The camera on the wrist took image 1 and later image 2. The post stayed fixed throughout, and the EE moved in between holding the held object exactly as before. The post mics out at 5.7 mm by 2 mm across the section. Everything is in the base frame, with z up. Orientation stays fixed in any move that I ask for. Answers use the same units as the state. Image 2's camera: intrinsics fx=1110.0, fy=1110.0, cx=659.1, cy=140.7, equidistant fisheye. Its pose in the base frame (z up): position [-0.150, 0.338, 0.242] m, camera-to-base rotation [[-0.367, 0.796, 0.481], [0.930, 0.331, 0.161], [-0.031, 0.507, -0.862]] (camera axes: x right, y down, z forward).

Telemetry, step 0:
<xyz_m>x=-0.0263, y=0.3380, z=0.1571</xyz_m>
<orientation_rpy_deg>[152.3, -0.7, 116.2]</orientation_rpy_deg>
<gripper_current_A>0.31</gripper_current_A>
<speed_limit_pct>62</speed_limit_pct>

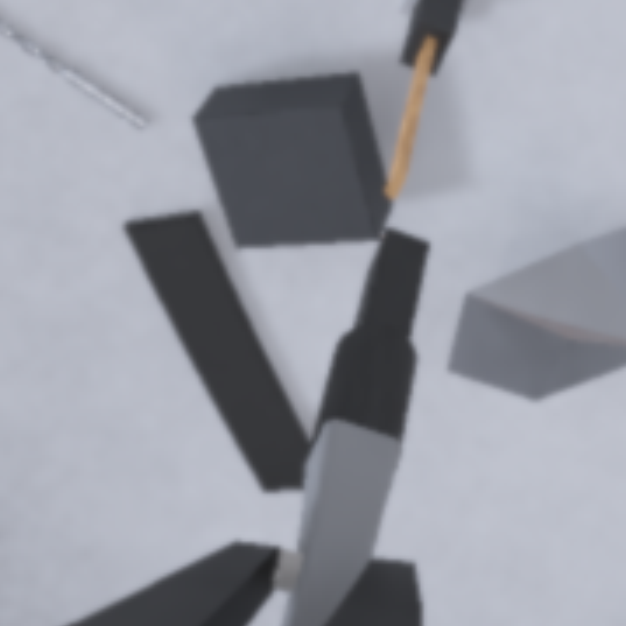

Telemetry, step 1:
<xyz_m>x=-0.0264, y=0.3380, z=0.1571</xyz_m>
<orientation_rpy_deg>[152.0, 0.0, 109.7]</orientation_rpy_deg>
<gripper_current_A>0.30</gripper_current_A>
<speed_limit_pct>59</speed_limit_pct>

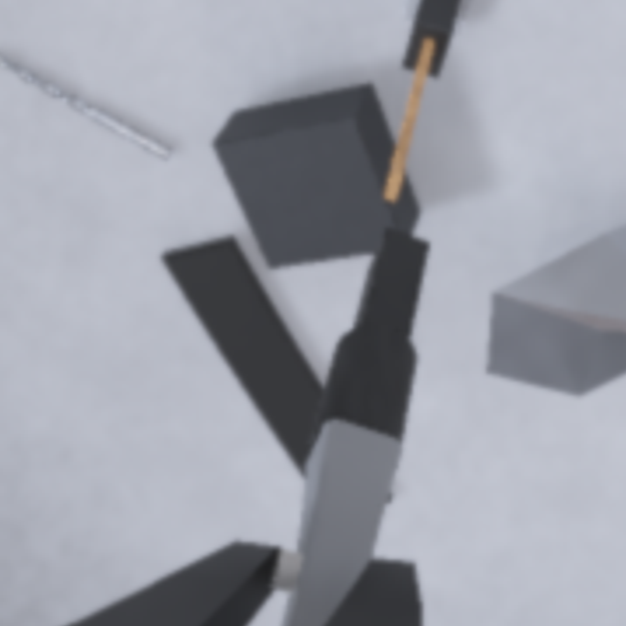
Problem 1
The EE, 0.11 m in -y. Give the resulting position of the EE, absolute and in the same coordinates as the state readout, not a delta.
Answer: x=-0.0264, y=0.2280, z=0.1571
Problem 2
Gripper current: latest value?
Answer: 0.30 A
